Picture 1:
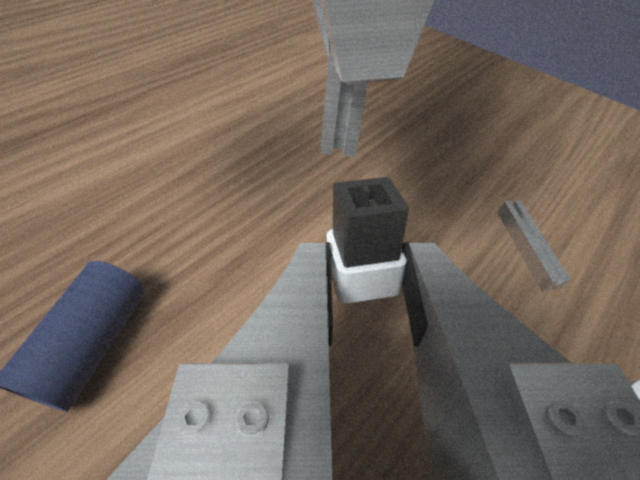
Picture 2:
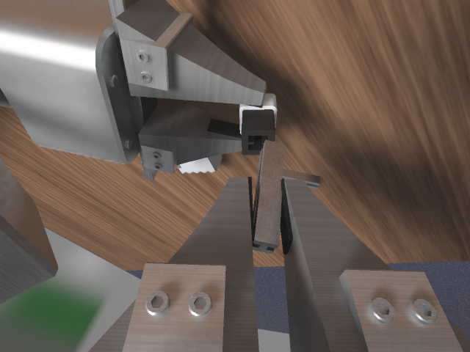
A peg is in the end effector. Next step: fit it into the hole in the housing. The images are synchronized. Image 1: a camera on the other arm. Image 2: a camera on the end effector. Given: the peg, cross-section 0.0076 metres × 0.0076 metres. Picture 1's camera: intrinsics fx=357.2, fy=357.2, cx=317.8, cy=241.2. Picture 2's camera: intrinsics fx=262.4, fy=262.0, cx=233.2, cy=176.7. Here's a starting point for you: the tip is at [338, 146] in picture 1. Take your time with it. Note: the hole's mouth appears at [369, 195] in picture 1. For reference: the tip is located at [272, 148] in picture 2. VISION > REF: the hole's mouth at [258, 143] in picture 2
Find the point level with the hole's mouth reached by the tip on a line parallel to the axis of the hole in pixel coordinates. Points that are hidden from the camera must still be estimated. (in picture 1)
[337, 186]
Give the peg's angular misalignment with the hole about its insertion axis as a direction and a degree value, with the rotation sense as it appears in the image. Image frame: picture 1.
clockwise 14 deg
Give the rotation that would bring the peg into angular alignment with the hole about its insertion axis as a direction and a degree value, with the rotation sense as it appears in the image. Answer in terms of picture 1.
anticlockwise 14 deg
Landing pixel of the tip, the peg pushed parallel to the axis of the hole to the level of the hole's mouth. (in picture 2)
[270, 131]
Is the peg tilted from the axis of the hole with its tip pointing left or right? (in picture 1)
left
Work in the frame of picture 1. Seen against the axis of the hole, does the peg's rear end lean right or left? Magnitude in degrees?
right, 6 deg
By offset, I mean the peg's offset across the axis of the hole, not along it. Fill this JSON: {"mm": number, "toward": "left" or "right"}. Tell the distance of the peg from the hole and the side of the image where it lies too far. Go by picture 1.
{"mm": 8, "toward": "left"}
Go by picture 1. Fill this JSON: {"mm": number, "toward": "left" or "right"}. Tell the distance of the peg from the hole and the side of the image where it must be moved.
{"mm": 8, "toward": "right"}
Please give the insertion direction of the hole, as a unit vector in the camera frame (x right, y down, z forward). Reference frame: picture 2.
[0.05, -0.75, 0.66]
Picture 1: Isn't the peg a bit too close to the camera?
No
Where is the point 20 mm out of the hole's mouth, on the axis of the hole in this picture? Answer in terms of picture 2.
[258, 176]
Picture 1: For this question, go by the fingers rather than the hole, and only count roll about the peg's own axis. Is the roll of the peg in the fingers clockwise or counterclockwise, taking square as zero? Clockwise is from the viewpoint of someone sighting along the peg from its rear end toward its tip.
clockwise
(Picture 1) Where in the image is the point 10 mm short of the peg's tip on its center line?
[343, 102]
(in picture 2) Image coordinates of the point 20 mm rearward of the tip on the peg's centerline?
[268, 189]
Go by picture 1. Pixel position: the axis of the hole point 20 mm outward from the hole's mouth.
[376, 108]
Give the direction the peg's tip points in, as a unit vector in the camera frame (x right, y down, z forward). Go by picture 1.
[-0.08, 0.70, 0.71]
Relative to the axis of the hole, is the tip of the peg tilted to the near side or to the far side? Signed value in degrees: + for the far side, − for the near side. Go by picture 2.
-4
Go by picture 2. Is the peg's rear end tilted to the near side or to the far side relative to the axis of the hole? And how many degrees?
far side, 4 deg
